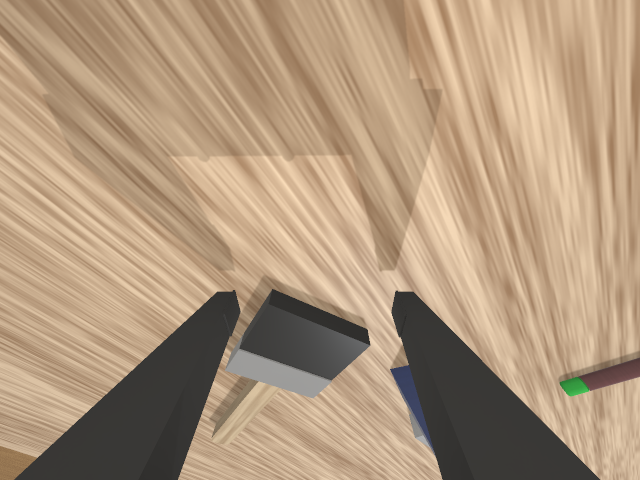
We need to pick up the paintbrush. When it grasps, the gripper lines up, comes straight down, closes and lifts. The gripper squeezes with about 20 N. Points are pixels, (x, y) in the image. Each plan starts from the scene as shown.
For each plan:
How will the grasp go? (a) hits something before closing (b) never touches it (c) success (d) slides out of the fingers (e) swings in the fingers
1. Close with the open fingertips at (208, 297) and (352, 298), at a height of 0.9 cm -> d
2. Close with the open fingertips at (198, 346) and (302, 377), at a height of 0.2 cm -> a
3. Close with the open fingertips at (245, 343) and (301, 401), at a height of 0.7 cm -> a
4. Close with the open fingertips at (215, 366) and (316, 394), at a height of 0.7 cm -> c
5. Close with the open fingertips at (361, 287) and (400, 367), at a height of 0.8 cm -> b
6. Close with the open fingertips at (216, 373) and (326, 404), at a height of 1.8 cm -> b
